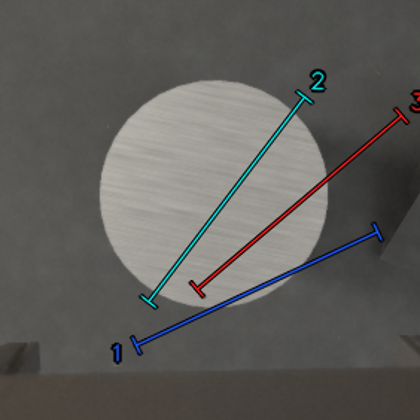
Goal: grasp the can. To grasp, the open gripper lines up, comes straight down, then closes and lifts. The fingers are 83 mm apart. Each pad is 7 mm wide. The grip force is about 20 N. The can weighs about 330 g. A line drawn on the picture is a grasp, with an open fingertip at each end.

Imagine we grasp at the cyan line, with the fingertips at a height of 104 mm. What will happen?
It's held firmly, and lifts cleanly.
